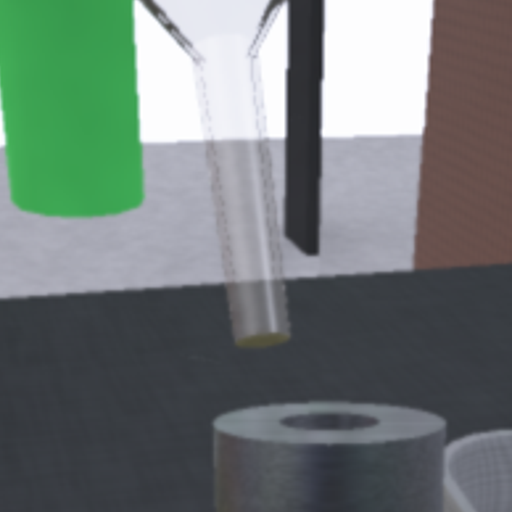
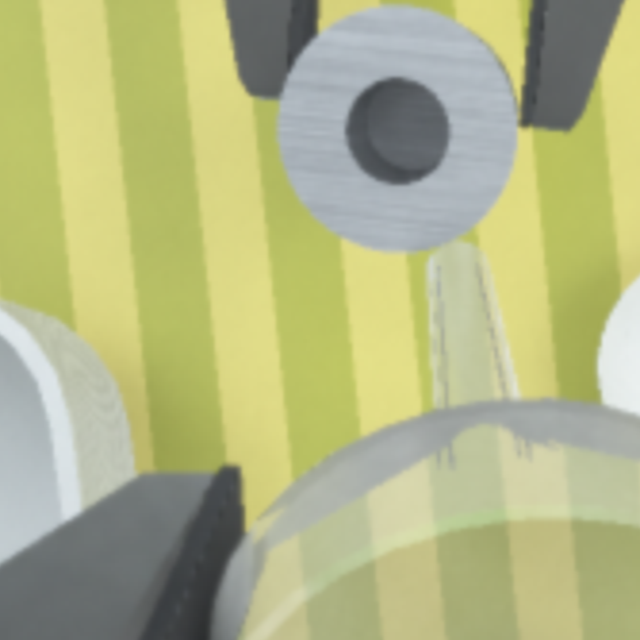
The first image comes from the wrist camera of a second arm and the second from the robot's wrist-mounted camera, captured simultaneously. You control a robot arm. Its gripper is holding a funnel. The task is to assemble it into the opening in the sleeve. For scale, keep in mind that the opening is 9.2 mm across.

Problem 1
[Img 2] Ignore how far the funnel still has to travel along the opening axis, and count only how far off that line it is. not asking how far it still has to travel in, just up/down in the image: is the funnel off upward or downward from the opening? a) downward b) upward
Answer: a
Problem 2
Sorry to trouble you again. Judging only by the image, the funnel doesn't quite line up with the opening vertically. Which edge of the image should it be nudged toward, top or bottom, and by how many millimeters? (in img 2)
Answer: Top, 11.3 mm
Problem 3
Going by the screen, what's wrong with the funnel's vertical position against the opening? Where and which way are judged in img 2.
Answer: It's low
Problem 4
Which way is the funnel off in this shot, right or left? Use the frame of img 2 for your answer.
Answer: It's off to the right.
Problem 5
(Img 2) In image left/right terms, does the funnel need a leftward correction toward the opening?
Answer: Yes
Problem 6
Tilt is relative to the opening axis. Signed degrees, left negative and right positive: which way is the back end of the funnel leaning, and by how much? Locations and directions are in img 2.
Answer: +6°
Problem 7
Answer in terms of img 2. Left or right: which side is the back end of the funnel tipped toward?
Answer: Right
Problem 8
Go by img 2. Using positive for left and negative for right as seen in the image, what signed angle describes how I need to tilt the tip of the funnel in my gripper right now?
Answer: -6°
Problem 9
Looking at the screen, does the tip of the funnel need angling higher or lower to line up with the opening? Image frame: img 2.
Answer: Lower
